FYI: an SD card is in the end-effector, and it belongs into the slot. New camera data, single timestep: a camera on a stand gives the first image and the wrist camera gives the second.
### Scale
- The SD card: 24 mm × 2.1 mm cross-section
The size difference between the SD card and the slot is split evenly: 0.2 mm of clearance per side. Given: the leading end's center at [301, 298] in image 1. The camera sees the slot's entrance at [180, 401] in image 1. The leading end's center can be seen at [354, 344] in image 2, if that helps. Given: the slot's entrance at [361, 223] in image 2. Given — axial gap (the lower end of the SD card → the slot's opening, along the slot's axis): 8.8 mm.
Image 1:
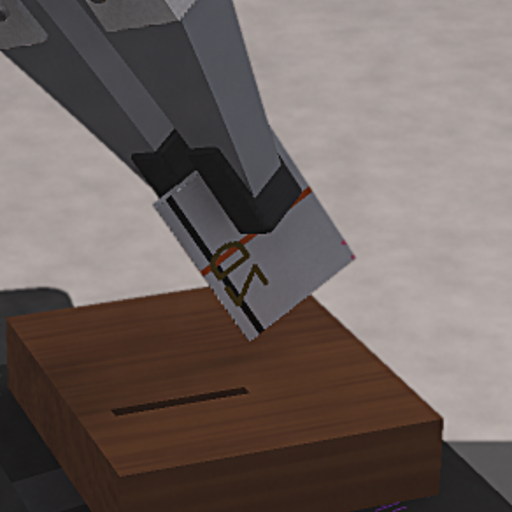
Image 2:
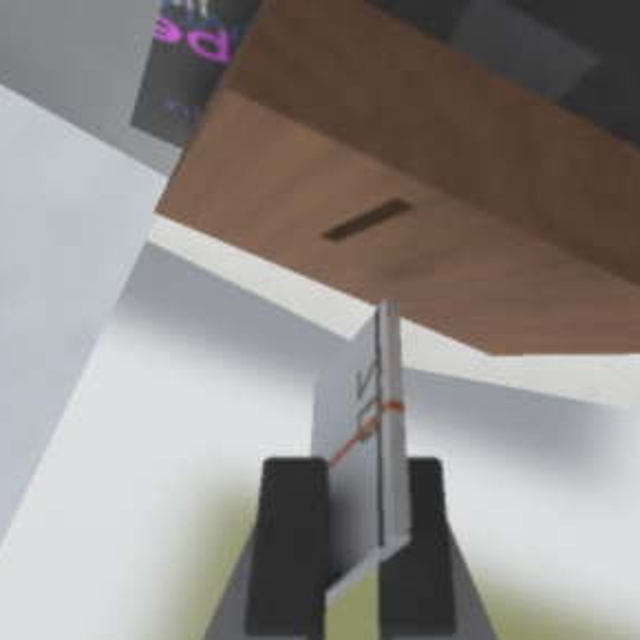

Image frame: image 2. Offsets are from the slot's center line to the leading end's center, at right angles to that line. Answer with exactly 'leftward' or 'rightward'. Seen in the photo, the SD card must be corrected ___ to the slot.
leftward
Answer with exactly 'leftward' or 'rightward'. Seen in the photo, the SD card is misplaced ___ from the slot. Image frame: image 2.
rightward
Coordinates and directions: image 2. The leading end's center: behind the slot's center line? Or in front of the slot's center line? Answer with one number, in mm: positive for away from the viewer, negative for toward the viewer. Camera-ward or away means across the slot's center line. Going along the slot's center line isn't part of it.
31.1
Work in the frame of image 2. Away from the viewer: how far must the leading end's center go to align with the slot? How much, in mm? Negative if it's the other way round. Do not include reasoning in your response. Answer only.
-31.1
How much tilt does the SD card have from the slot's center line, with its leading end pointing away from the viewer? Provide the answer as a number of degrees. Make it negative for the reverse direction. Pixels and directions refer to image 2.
29
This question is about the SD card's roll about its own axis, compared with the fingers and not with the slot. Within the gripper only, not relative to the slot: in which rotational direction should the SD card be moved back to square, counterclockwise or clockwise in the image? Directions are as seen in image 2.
Counterclockwise
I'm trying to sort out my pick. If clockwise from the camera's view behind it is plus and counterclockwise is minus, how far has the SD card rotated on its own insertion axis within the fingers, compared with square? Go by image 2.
27°
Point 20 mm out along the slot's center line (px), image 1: [181, 293]
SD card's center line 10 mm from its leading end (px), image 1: [273, 257]
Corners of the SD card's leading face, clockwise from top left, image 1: [245, 338], [351, 255], [356, 258], [250, 342]
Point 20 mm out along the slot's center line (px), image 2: [301, 397]
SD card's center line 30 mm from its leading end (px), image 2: [351, 561]
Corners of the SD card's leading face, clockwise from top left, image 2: [386, 296], [399, 300], [326, 387], [314, 384]
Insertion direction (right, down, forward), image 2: [0.31, -0.86, 0.40]
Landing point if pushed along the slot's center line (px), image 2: [372, 289]
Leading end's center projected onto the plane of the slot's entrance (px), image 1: [299, 343]
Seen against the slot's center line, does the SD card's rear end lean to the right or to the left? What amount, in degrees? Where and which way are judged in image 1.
Left, 31 deg
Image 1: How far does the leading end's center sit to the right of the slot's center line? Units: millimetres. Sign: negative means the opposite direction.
20.5
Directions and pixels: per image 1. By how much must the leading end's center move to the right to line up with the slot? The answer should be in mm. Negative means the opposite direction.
-20.5
